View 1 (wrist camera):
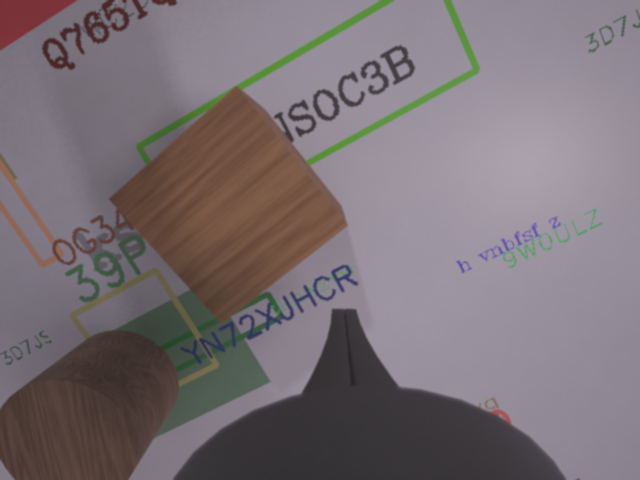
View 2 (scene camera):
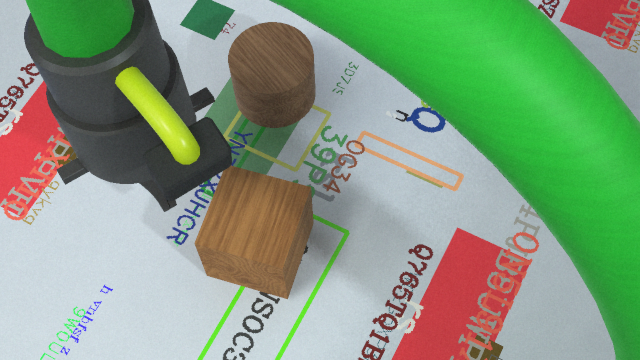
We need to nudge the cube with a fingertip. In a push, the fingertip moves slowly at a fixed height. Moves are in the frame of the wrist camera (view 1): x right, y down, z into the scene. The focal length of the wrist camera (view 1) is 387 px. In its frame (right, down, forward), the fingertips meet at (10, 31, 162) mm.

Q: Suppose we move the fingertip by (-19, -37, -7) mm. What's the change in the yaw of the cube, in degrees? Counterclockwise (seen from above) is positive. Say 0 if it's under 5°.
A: 12

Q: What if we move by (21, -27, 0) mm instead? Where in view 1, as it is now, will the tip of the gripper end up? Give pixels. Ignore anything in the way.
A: (394, 248)
